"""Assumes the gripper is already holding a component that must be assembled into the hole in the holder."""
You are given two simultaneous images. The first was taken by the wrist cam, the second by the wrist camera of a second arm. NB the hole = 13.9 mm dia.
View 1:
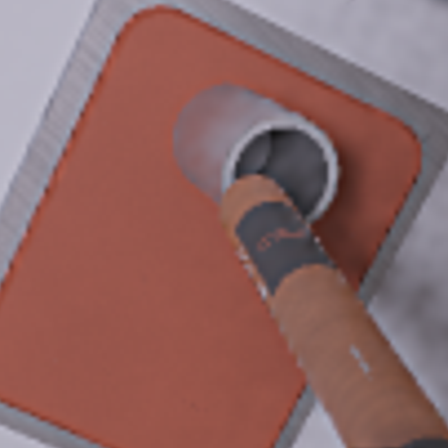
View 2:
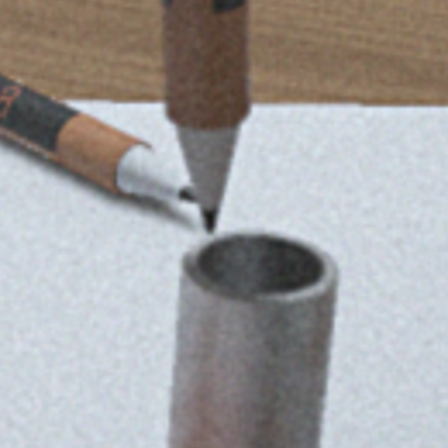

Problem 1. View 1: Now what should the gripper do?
Swing the component's rear end 3° right and 5° up in the image, pivoting on its leading end. Move the component 6.7 mm right. Then slide it straight in.
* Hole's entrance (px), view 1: [280, 177]
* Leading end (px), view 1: [235, 182]
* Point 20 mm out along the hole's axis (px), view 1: [316, 201]
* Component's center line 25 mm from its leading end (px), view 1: [266, 230]
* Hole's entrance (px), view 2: [260, 263]
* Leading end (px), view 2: [210, 233]
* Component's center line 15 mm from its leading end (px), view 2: [207, 107]
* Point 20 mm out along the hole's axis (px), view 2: [277, 92]
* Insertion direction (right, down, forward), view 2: [-0.06, 0.89, 0.46]
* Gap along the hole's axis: 1.3 mm
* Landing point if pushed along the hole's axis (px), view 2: [209, 243]
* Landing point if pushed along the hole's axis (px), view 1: [233, 180]
